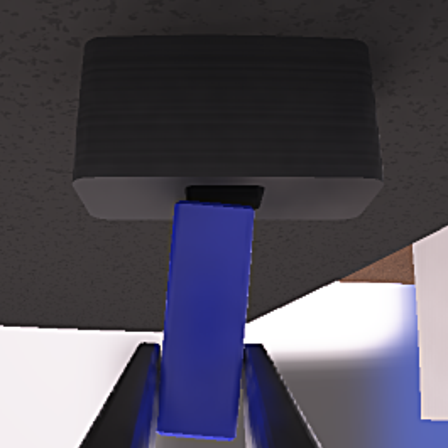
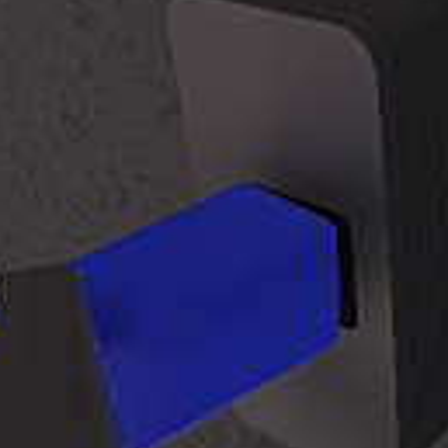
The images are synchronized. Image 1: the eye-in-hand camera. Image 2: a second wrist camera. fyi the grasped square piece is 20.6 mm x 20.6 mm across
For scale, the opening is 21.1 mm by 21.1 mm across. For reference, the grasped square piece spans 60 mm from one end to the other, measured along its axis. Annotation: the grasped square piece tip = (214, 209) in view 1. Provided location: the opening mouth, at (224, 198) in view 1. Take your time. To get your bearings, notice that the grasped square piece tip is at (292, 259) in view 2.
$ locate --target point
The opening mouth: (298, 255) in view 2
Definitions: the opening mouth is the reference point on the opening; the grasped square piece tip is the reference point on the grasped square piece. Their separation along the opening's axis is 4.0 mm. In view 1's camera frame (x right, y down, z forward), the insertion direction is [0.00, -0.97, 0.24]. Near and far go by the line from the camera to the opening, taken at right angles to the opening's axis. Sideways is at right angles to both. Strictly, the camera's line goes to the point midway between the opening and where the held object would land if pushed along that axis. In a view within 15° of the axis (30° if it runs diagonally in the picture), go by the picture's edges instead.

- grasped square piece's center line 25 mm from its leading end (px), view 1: (206, 301)
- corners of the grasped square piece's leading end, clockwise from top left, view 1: (178, 200), (251, 205), (246, 217), (181, 212)
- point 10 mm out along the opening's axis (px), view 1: (224, 233)
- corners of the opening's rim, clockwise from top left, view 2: (237, 177), (350, 216), (358, 334), (252, 290)
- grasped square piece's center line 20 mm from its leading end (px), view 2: (186, 314)
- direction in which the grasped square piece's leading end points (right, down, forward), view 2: [0.82, -0.33, 0.47]
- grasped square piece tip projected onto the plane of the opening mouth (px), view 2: (309, 245)
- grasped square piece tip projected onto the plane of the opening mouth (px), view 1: (214, 195)
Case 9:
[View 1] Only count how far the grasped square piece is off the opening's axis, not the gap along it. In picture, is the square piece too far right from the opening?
No
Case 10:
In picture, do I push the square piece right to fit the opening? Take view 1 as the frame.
Yes
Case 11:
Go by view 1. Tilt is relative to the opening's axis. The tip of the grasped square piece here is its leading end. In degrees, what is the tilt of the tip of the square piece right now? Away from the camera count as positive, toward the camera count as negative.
-7°
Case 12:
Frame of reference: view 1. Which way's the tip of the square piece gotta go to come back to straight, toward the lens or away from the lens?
Away
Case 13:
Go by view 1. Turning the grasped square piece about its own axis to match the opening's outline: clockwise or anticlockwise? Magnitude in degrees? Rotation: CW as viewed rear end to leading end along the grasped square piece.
0°
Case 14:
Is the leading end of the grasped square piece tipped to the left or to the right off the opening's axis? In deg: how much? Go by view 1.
5° right
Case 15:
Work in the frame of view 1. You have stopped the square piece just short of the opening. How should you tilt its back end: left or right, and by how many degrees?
Right, 5°
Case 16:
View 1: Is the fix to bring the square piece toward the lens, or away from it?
Away from the lens, 2.5 mm.
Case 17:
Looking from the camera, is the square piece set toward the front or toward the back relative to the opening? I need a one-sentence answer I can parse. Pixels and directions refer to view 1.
It is set toward the front.
